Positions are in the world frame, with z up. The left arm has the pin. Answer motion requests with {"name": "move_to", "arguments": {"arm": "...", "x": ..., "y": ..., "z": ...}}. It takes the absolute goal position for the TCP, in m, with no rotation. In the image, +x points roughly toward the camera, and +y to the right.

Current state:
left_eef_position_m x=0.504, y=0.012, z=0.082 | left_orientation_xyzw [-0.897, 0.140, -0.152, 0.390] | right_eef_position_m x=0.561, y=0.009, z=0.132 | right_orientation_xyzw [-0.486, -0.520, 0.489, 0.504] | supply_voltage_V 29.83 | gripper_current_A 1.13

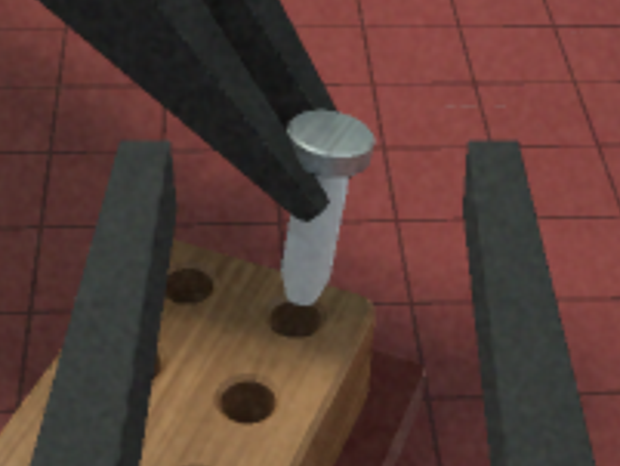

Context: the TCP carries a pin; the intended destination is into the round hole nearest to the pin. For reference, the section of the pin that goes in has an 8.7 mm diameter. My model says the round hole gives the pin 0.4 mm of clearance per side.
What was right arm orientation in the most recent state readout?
[-0.486, -0.520, 0.489, 0.504]
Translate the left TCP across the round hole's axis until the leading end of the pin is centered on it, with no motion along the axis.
{"name": "move_to", "arguments": {"arm": "left", "x": 0.504, "y": 0.011, "z": 0.082}}
